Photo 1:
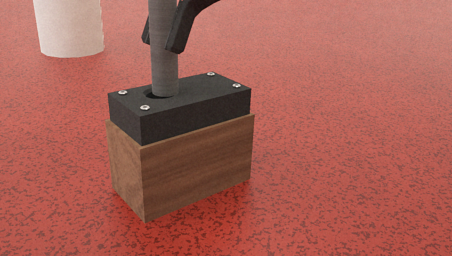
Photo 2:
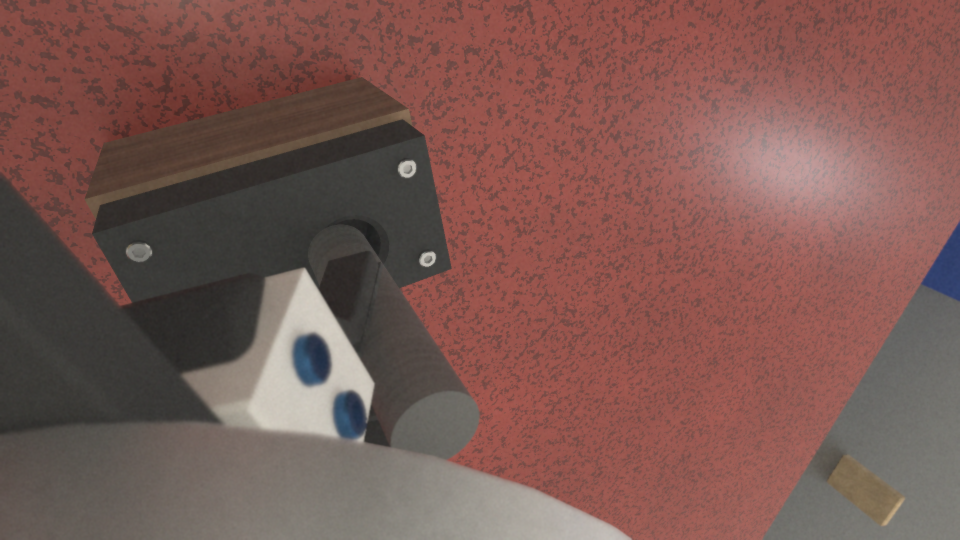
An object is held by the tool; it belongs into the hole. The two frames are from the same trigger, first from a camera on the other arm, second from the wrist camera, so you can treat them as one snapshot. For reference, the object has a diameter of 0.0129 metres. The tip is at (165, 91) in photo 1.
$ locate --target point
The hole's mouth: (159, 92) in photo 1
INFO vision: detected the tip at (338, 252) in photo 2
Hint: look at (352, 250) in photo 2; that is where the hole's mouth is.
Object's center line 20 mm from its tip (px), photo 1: (164, 52)
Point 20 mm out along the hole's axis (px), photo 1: (157, 52)
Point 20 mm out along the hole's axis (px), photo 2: (379, 294)
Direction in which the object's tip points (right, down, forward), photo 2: [-0.42, -0.44, 0.79]
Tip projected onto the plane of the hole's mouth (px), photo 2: (338, 252)
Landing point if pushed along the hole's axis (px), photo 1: (165, 92)
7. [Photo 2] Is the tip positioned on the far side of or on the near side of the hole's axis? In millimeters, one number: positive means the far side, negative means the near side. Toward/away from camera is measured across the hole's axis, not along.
-1.3
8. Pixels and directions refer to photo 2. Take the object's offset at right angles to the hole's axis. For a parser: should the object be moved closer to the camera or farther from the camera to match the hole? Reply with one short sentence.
It should be moved farther from the camera.
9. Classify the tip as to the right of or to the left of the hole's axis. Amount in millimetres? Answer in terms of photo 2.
2.8 mm left
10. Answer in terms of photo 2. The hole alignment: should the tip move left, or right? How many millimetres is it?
2.8 mm right
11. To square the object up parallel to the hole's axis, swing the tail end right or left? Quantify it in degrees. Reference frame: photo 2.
0.0 degrees
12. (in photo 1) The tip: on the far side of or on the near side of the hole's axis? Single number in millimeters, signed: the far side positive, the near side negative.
+0.8
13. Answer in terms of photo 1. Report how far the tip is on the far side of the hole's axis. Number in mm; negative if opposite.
+0.8
